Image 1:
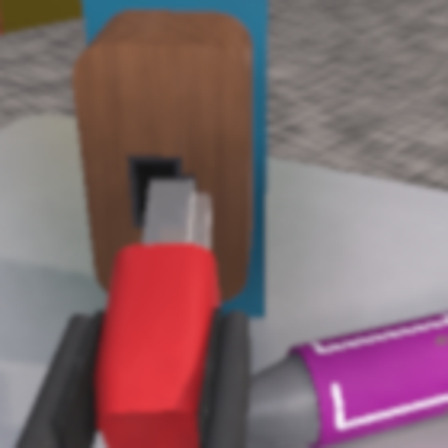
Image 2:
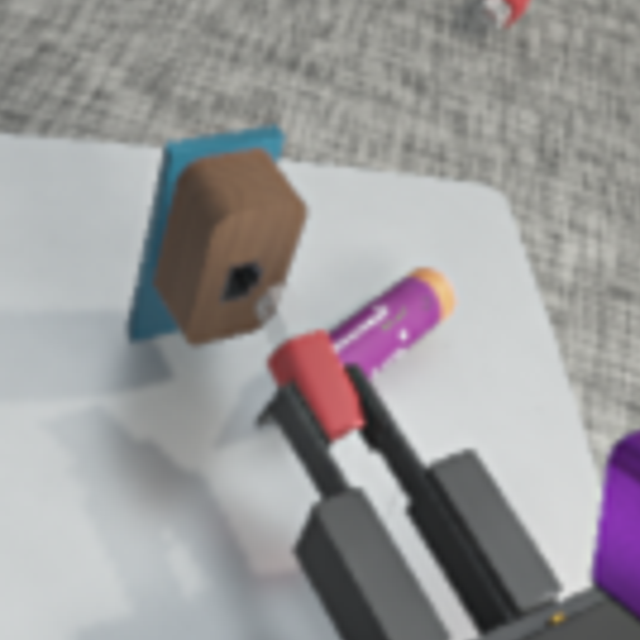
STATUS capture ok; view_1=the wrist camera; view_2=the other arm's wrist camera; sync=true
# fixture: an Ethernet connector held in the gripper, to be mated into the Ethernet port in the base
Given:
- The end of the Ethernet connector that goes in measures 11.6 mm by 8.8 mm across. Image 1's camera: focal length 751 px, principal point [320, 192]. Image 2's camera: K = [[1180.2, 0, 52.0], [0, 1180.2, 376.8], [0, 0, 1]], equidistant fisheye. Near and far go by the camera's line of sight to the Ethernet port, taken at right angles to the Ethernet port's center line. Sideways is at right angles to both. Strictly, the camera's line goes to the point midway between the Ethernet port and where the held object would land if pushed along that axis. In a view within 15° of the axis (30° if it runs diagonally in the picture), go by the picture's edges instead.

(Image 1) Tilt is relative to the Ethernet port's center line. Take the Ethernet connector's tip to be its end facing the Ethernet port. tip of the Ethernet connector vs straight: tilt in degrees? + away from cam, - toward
-16°
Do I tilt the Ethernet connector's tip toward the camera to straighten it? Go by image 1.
No.
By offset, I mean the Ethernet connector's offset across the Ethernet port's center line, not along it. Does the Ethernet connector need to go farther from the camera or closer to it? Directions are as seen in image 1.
Farther from the camera, by 3.7 mm.
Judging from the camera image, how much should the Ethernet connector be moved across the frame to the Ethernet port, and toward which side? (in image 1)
3.6 mm toward the left
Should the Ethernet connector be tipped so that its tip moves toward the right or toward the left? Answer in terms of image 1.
Its tip should move toward the right.
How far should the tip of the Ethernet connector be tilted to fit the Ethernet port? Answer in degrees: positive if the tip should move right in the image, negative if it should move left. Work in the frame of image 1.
+7°
